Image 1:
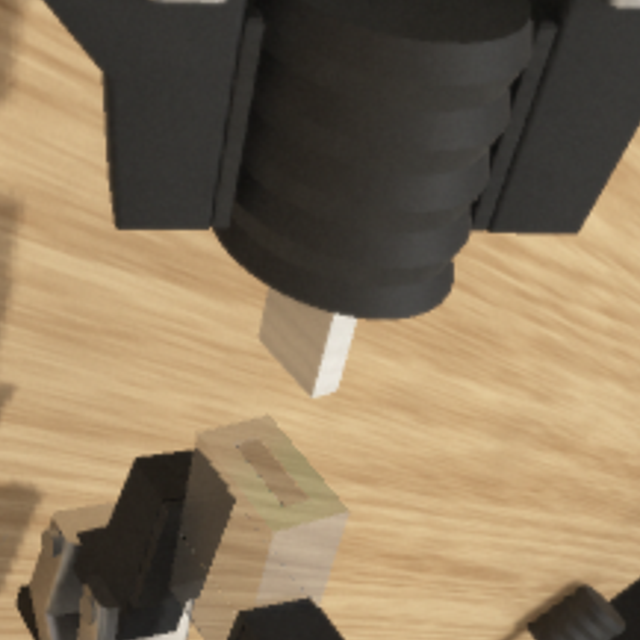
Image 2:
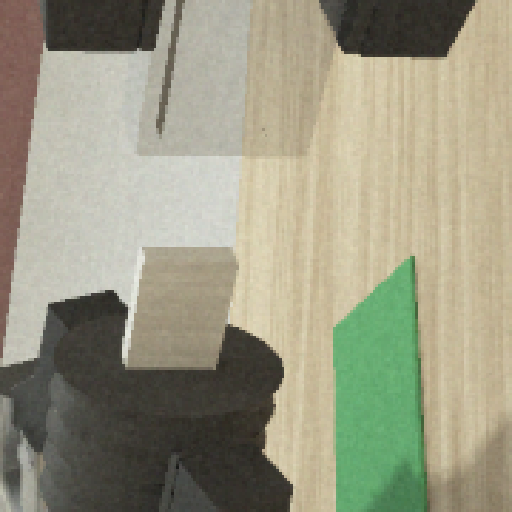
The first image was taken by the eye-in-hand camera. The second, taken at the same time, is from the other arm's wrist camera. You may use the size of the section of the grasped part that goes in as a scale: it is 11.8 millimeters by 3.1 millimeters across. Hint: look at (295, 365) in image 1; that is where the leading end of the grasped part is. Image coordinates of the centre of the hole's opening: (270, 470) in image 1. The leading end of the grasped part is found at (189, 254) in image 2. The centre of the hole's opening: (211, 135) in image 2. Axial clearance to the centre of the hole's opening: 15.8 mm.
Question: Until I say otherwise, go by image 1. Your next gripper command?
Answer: It's lined up and straight, so push it straight in.
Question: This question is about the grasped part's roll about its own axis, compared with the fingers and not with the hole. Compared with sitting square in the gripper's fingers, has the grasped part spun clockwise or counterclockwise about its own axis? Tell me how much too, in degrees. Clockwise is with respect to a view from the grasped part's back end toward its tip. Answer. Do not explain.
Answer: 21 degrees counterclockwise
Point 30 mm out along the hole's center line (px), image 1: (323, 256)
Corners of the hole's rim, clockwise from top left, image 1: (234, 443), (258, 437), (308, 498), (284, 505)
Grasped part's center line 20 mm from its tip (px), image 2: (164, 382)
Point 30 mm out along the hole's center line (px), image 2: (170, 347)
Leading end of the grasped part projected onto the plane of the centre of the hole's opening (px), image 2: (212, 135)
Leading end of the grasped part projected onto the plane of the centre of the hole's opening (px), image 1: (270, 470)
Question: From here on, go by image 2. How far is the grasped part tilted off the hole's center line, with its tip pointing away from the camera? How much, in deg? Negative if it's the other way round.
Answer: 0
